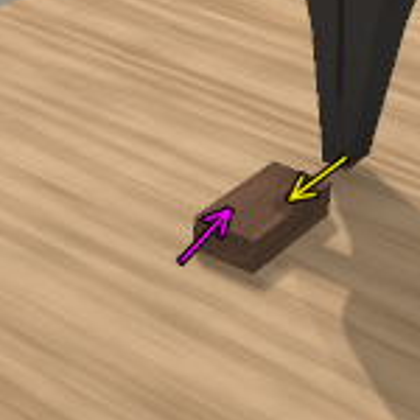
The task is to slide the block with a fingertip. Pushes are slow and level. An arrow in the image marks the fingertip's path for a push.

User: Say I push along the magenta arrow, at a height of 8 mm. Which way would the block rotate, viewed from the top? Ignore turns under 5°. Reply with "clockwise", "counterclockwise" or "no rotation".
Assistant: clockwise
